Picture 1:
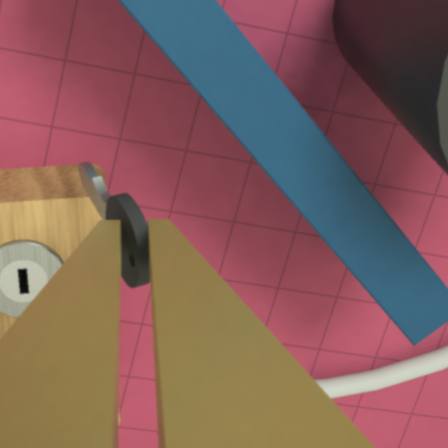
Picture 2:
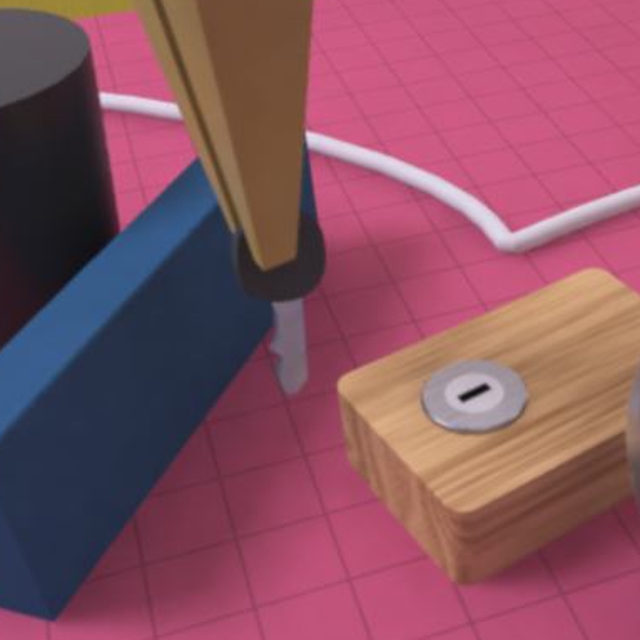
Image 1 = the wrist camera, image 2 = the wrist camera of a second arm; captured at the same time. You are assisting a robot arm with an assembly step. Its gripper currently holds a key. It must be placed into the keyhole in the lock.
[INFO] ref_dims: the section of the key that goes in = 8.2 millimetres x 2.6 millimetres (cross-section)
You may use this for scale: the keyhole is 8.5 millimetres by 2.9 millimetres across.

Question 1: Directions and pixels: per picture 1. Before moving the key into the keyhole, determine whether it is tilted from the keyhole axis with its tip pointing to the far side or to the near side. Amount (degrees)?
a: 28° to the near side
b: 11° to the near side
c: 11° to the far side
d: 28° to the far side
b
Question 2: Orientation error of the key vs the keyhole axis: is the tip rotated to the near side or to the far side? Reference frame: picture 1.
Near side
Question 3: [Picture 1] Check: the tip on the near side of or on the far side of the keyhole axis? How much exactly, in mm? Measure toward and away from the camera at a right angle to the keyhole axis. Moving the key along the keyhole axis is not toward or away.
40.4 mm to the near side
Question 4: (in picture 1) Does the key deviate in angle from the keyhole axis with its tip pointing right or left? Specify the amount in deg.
20° left
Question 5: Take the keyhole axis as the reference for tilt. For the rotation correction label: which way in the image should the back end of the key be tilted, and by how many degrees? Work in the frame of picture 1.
Left, 20°
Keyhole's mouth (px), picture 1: (23, 281)
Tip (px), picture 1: (82, 165)
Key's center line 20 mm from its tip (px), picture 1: (109, 209)
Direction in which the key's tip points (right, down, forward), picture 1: [-0.39, -0.47, 0.79]
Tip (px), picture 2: (289, 392)
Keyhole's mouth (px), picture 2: (474, 392)
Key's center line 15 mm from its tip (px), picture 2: (285, 329)
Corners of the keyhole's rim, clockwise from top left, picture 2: (456, 396), (485, 382), (492, 389), (462, 403)
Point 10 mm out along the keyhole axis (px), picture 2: (473, 360)
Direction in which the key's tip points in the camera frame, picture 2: [0.01, 0.95, 0.32]
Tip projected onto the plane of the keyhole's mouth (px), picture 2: (293, 412)
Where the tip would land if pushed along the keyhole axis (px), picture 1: (82, 157)
